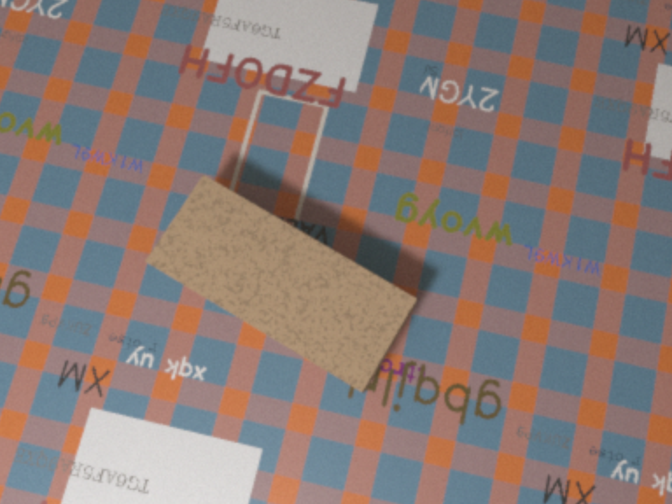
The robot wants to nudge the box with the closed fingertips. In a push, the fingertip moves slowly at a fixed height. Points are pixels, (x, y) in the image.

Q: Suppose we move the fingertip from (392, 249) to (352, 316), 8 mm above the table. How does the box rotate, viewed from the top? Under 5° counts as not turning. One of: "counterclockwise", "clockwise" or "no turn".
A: clockwise
